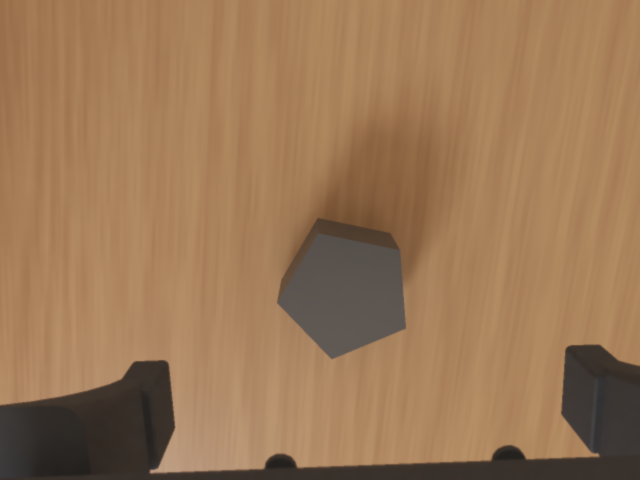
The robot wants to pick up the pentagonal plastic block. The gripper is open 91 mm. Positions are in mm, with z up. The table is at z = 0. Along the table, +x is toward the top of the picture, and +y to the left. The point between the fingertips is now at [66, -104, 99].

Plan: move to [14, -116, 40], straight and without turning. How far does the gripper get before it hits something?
All the way

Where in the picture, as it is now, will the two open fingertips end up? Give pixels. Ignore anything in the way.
[255, 449] and [514, 439]
